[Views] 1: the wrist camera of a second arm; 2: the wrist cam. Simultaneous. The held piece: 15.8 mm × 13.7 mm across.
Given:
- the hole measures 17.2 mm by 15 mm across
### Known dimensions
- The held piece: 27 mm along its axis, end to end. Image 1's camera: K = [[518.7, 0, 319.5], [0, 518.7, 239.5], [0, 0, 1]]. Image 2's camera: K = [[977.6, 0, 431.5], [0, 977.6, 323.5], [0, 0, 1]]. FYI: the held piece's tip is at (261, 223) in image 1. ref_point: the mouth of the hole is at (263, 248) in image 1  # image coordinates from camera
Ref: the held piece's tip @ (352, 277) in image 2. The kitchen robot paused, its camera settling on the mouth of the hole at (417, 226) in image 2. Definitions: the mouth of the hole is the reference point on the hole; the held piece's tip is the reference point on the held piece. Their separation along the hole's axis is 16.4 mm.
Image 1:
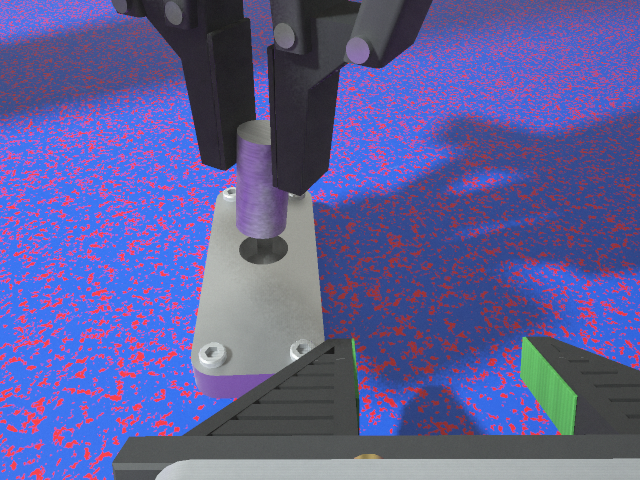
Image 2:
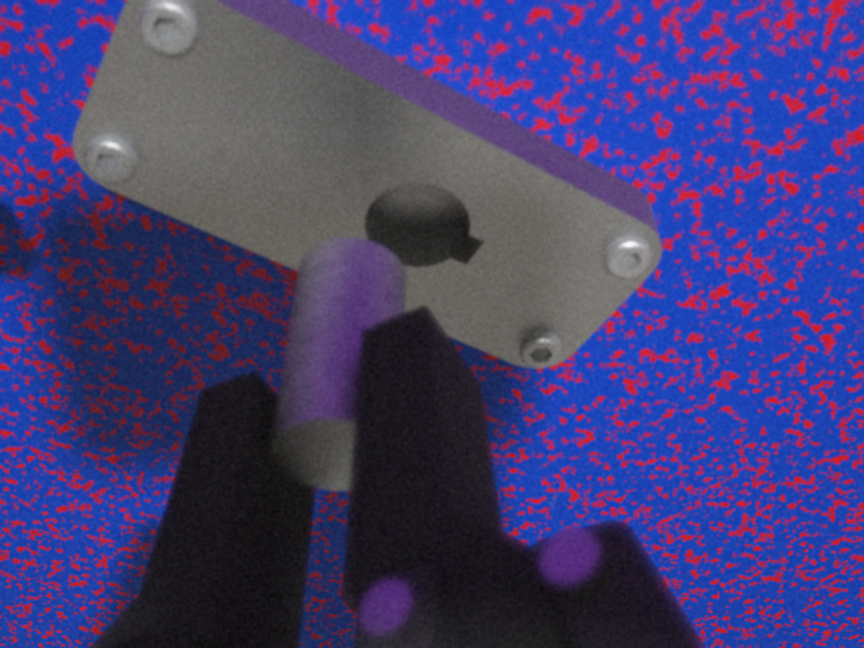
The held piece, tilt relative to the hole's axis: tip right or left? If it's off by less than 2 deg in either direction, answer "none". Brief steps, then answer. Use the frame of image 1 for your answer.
Tip at (261, 223)
20 mm back along its center line: (264, 158)
If it were straight, that would be at (257, 159)
The difference has a component of 6.9 px right
At about 4.03 px/mm, that's 6.9 / 4.03 = 1.7 mm
Its rear end leans asin(1.7 / 20) = 5° that way, so its tip points left
Final answer: Left
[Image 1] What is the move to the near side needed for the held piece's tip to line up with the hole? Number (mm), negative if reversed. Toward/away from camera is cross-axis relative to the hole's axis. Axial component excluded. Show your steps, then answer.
Image 1: tip at (261, 223), hole at (263, 248)
Image 2: tip at (352, 277), hole at (417, 226)
Let g be the gap along the axis, d the offset away from image 1's camera, and s the offset to the right in image 1
s ≈ -0.3 mm
In image 1 it looks 6.8 mm out along the axis: 0.77 g + 0.64 d = 6.8
In image 2 it looks -8.1 mm across the axis (right is positive): 0.9 d - 0.44 s = -8.1
Solving: g = 16.4 mm, d = -9.1 mm
Final answer: -9.1
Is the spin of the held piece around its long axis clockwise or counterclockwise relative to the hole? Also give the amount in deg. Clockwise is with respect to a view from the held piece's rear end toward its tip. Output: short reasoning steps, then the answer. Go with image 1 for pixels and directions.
Across its tip, its midline runs from (240, 215) to (282, 232)
Matched to the hole, that would run from (236, 222) to (285, 224)
So it's rolled about 32° clockwise
Final answer: 32 deg clockwise
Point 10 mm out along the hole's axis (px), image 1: (262, 222)
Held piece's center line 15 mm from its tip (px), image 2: (342, 368)
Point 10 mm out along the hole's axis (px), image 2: (416, 271)
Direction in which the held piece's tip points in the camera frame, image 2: [0.02, -0.74, 0.67]
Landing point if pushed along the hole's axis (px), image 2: (359, 200)
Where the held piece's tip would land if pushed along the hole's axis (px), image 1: (263, 268)
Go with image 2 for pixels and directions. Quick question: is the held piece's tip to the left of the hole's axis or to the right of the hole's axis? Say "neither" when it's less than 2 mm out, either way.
Left
